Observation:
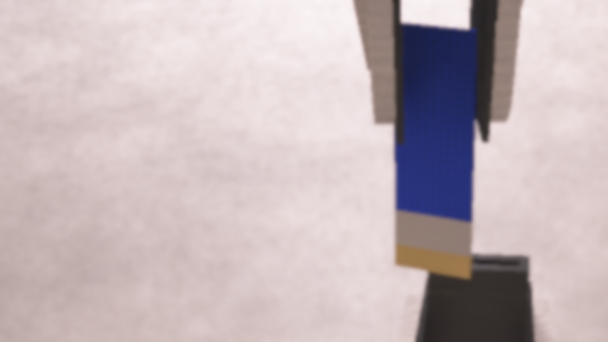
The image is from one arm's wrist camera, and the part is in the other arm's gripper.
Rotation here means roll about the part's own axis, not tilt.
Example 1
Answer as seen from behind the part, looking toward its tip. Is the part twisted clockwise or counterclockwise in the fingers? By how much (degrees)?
28° clockwise
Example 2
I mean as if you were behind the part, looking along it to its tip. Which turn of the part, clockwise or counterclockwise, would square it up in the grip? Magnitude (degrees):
28° counterclockwise
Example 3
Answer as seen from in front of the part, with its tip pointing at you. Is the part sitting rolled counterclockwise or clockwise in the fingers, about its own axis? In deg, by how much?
28° counterclockwise
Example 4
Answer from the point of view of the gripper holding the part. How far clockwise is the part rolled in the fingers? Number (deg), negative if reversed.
28
